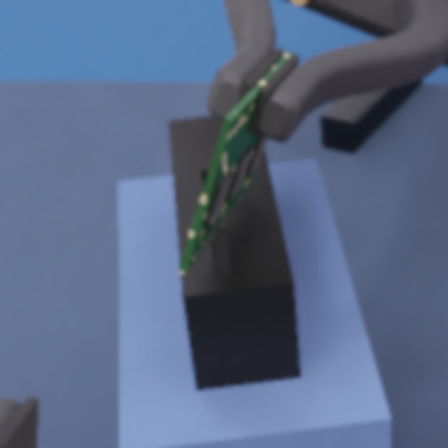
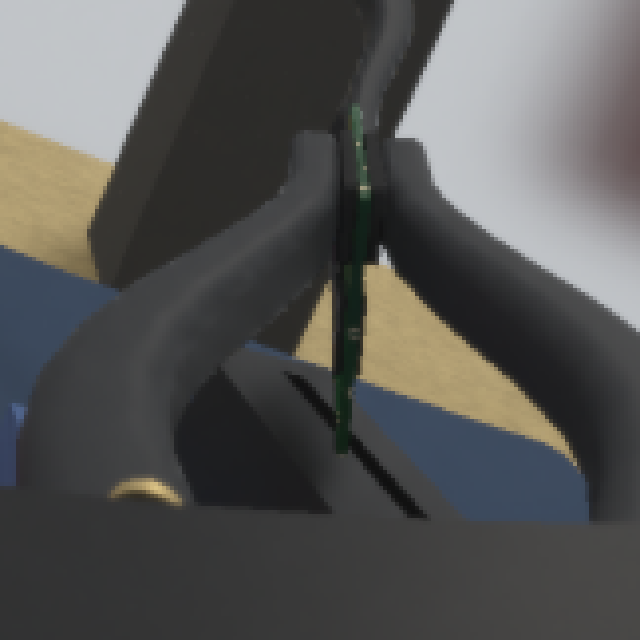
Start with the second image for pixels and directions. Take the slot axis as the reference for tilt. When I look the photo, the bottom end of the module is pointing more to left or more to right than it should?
right
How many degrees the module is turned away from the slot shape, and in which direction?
24° clockwise
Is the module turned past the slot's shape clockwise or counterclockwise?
clockwise
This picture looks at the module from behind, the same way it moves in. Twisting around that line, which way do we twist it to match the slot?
Counterclockwise.
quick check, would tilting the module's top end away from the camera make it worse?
no
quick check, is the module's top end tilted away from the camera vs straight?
no
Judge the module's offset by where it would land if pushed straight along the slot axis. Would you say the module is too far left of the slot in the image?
Yes
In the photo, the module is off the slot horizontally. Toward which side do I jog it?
The right side
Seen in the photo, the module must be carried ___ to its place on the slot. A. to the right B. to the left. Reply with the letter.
A
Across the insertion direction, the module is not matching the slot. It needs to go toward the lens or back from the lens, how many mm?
Toward the lens, 9.8 mm.
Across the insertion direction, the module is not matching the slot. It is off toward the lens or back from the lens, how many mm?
Back from the lens, 9.8 mm.
